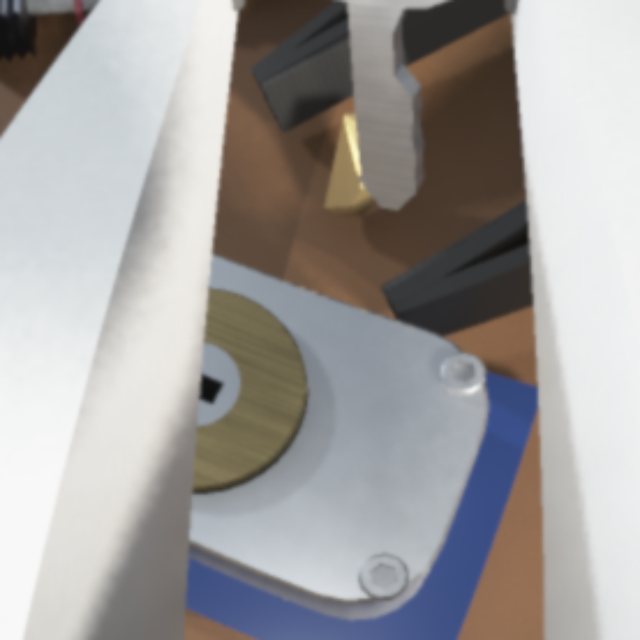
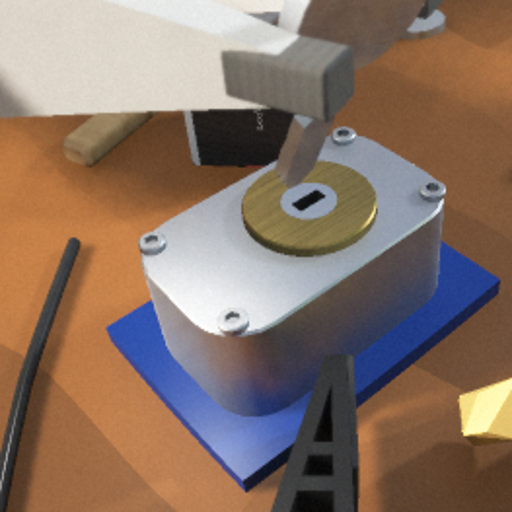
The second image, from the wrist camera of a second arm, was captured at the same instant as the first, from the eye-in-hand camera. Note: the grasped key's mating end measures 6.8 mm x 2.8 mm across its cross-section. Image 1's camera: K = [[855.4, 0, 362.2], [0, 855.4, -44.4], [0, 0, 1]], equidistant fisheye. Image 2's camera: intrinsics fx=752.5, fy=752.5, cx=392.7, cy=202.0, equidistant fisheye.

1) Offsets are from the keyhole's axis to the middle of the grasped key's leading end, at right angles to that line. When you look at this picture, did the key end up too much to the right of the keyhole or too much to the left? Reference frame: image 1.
right
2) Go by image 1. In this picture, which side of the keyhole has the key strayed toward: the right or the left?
It has strayed toward the right.
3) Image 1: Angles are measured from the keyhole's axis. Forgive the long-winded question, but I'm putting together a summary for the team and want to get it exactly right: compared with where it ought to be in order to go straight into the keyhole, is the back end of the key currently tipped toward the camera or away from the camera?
Away
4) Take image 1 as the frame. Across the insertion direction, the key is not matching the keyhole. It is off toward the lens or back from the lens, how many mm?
Back from the lens, 6.7 mm.
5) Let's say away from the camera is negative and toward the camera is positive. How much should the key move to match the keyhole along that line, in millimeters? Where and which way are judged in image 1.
+6.7 mm
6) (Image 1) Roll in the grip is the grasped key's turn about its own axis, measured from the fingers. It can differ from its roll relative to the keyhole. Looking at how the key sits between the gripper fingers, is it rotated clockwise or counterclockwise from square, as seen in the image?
Clockwise
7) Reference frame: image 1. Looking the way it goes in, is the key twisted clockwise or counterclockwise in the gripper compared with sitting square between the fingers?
It's twisted clockwise in the gripper.
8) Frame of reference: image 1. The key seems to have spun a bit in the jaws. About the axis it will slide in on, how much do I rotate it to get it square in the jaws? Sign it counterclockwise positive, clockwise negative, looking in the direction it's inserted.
20°
